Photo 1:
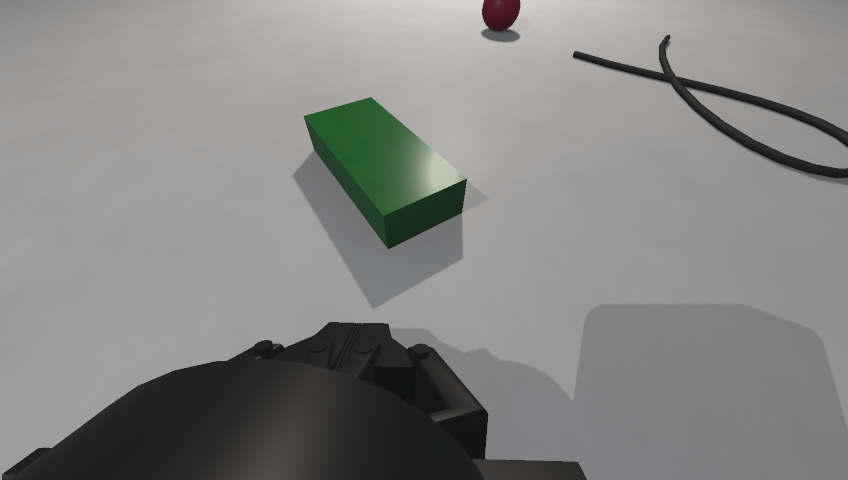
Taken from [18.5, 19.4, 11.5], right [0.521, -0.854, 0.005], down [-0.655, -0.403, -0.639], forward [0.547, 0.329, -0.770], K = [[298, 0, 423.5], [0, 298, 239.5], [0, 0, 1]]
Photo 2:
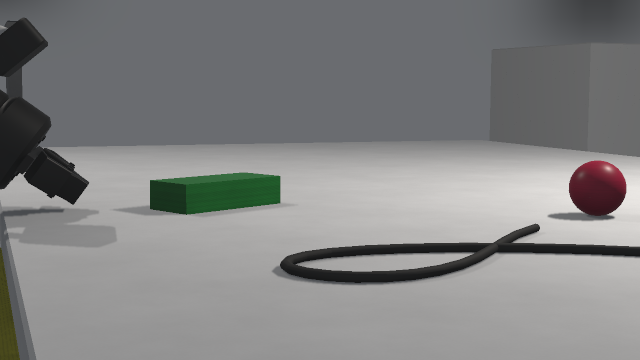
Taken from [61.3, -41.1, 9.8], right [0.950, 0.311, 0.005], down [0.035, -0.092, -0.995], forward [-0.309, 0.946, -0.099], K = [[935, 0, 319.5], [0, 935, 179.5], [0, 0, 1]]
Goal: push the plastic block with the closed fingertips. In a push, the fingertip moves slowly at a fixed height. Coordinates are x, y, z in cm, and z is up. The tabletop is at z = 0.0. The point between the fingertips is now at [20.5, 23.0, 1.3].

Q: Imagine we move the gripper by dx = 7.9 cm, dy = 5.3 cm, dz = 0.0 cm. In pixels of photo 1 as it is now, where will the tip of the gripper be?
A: [375, 173]

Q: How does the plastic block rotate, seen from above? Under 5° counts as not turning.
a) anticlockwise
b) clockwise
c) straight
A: a

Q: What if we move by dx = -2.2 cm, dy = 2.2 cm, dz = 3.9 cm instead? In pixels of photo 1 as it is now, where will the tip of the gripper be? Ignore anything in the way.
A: [189, 319]

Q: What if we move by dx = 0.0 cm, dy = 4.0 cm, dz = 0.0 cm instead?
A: [277, 294]

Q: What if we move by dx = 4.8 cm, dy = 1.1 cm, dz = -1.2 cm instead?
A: [409, 258]

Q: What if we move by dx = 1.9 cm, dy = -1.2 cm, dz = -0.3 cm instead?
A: [418, 323]

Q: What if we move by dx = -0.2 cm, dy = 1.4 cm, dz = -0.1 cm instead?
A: [325, 333]
